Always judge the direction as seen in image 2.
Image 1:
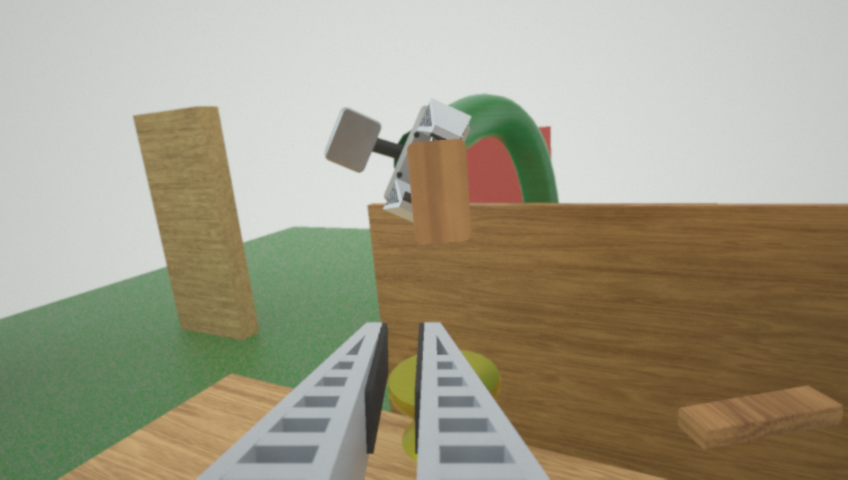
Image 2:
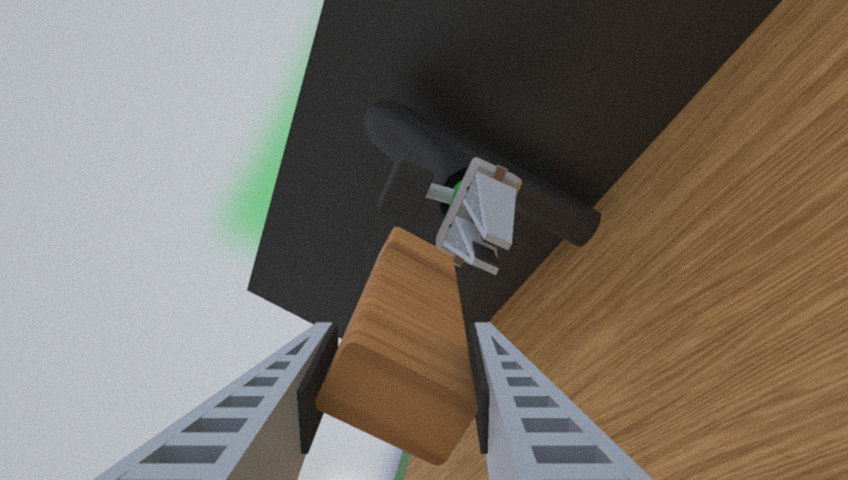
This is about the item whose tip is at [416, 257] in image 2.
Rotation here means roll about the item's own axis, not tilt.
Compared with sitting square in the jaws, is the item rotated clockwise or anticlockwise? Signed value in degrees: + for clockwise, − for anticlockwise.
+29
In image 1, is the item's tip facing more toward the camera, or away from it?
toward
